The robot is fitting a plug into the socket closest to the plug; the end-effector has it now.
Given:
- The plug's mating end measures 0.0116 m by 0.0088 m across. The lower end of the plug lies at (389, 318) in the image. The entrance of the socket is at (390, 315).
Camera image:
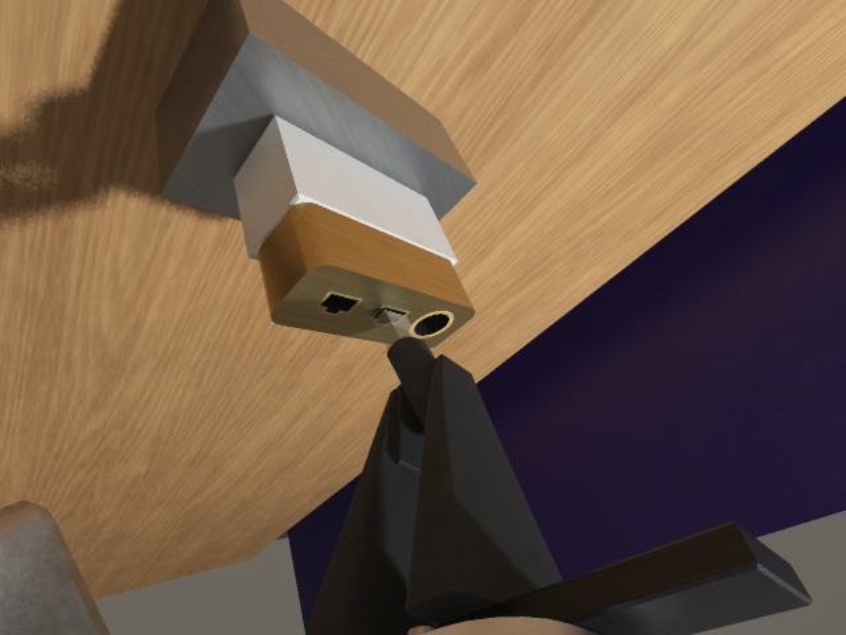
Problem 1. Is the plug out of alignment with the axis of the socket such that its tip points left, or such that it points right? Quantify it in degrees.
7° left
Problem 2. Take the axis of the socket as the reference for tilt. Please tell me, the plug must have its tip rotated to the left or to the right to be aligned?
To the right.
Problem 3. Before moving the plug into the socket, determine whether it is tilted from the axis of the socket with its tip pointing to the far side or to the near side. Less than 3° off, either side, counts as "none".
Far side
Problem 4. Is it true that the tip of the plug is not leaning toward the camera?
Yes
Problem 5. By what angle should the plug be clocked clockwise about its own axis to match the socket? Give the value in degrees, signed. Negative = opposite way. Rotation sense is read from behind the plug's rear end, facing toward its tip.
-2
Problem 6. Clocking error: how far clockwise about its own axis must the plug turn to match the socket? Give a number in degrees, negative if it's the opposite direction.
-2
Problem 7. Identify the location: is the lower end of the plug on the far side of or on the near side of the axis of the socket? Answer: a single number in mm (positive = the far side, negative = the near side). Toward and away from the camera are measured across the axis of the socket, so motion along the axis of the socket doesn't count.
-0.8
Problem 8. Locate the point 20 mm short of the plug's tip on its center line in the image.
(411, 358)
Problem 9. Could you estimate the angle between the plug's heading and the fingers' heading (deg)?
27
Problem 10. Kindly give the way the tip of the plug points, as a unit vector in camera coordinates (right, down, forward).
[-0.43, -0.71, 0.56]
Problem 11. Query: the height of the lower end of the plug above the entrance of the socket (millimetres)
1.6
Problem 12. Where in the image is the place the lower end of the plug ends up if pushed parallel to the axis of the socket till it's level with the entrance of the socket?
(388, 314)
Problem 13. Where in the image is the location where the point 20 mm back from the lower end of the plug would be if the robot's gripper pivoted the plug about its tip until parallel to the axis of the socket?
(406, 363)
